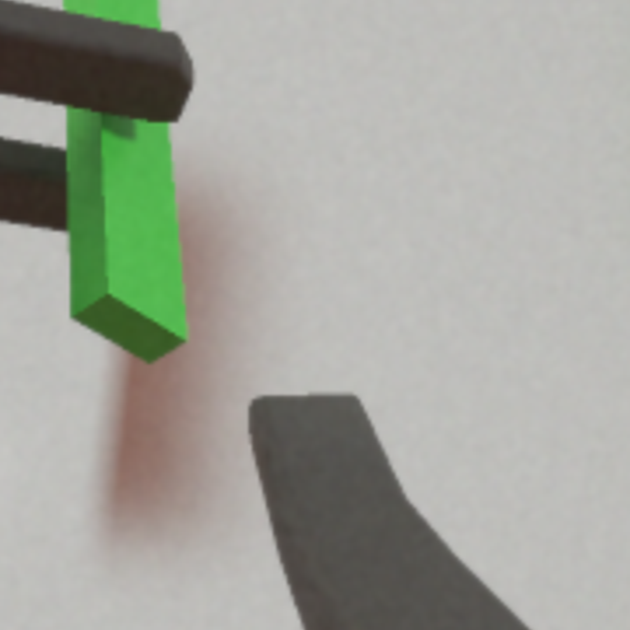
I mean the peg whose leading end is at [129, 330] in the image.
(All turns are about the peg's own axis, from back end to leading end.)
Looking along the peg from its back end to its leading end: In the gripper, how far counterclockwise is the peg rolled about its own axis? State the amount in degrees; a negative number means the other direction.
29.2

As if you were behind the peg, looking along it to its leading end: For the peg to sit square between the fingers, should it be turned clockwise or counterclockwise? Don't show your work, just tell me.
clockwise
